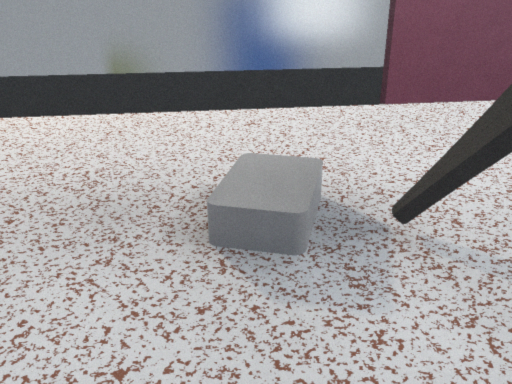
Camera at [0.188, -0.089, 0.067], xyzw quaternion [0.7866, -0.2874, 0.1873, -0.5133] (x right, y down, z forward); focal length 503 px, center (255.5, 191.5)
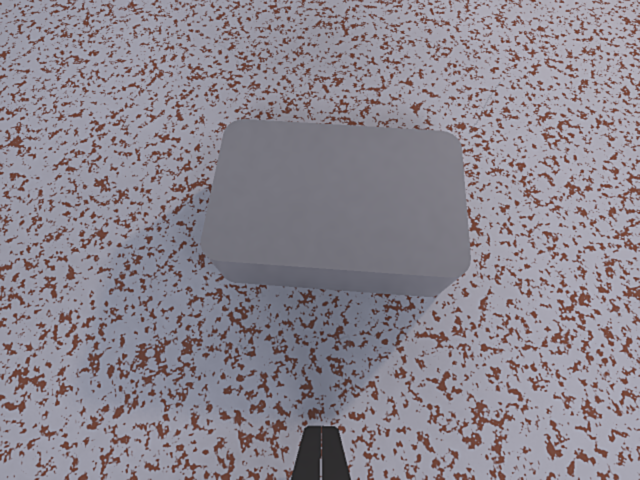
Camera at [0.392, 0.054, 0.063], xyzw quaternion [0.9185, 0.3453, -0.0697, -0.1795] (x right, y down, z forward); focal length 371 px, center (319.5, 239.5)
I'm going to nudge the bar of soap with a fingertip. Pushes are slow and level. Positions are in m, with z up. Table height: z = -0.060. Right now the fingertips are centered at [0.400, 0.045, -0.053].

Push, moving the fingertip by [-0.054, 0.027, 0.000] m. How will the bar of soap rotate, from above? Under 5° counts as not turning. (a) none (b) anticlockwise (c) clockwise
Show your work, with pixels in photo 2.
The push goes from [321, 435] to [251, 247].
In photo 2, it goes mostly up.
The center of mass is at [336, 208]. Projected to the push's height, it's at [336, 213].
The push's line passes left of the center of mass.
Pushing up, left of the center of mass, turns it clockwise.
Answer: c

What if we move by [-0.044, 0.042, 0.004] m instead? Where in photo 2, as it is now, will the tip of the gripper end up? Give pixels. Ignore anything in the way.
[305, 229]

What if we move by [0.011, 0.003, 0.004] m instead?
[360, 459]

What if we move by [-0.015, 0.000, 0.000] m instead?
[283, 398]
